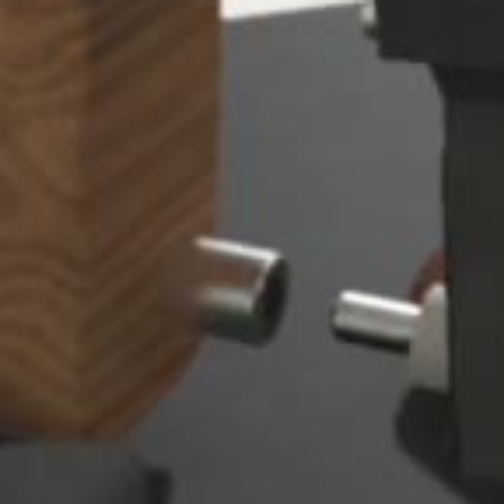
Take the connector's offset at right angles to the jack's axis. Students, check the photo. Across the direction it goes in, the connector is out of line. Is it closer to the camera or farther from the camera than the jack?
Closer
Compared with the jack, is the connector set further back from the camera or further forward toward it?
Further forward
